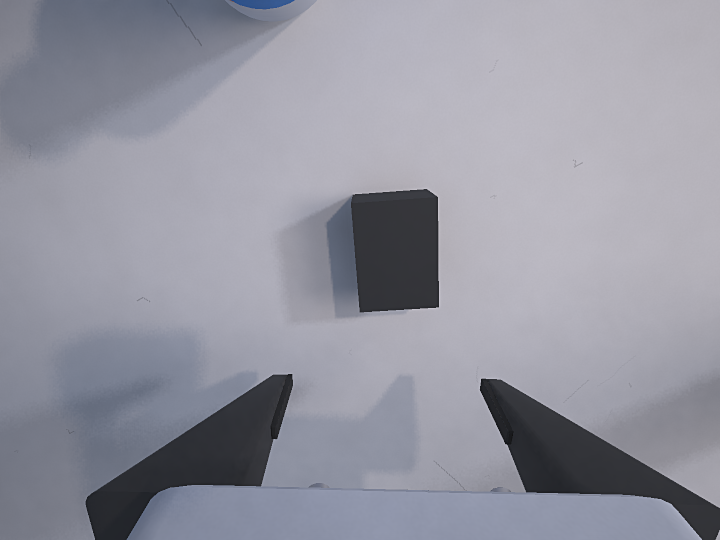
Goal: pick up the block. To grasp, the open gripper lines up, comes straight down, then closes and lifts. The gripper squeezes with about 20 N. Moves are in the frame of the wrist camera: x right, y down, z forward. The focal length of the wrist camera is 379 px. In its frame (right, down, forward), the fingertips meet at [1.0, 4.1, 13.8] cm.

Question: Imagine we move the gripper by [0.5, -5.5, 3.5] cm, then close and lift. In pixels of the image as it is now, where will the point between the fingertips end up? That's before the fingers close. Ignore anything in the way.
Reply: [392, 238]

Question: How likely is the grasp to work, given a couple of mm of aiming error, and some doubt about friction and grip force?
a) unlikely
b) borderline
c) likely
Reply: c

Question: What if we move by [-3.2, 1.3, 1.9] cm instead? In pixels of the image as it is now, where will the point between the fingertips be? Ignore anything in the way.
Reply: [305, 400]

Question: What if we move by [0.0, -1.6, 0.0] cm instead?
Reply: [386, 336]

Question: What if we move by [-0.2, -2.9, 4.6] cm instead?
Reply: [375, 294]

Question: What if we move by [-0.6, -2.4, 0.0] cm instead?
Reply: [370, 316]
